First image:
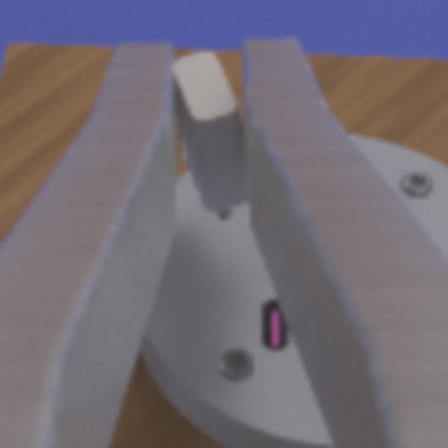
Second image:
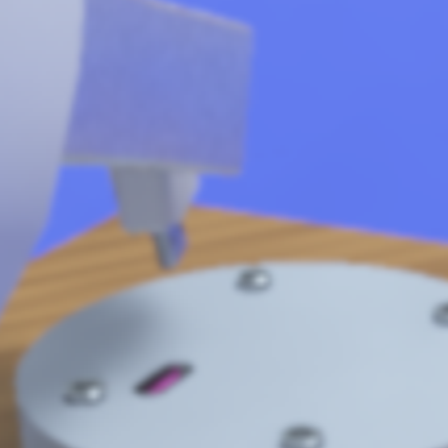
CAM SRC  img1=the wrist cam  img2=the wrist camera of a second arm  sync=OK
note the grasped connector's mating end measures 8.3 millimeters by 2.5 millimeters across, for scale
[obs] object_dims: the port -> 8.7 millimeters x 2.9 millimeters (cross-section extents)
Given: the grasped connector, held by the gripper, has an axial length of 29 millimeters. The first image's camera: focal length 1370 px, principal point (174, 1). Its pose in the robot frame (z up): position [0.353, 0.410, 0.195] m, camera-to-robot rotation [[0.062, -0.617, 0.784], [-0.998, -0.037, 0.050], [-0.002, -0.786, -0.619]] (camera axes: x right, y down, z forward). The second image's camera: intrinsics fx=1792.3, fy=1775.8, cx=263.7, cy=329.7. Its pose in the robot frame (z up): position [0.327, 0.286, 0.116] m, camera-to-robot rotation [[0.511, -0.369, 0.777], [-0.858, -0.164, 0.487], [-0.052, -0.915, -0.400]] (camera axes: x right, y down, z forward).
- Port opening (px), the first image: (275, 324)
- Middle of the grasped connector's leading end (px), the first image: (219, 201)
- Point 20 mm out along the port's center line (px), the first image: (281, 238)
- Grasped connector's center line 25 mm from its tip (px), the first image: (206, 100)
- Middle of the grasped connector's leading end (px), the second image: (173, 256)
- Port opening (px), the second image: (163, 379)
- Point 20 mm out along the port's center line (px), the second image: (151, 228)
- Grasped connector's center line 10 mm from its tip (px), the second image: (157, 188)
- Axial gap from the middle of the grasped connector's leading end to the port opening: 8 mm
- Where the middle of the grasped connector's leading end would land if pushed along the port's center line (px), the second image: (178, 315)
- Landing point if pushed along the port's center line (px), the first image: (218, 236)
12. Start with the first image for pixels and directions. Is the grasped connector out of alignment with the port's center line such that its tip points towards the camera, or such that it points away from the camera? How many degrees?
Away, 7°
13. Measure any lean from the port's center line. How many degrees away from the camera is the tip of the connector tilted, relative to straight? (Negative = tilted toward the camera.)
7°
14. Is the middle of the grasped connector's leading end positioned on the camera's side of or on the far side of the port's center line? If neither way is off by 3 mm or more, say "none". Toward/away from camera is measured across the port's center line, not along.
Far side
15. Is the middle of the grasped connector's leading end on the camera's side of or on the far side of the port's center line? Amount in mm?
Far side, 18 mm
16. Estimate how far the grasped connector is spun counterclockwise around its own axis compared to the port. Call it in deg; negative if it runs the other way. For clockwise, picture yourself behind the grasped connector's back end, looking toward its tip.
+20
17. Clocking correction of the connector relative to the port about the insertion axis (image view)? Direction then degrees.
CW 20 deg
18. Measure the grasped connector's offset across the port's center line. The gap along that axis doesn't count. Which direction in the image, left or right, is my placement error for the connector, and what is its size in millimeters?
Left, 10 mm
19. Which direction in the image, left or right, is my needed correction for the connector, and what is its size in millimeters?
Right, 10 mm
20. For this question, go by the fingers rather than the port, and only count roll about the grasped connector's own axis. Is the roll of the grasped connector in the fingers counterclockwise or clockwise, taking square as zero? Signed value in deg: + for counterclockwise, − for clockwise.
+16
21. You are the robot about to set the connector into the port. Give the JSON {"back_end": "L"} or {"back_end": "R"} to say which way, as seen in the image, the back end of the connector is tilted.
{"back_end": "L"}
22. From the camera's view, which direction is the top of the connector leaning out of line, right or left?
Left
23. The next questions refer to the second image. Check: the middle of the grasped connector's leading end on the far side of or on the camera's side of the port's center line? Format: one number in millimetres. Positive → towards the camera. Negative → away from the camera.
-20
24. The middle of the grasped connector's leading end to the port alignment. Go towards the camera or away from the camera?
Towards
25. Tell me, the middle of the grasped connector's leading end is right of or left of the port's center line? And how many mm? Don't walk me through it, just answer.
Right, 3 mm
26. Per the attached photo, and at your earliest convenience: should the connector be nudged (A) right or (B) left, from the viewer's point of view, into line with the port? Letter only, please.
B
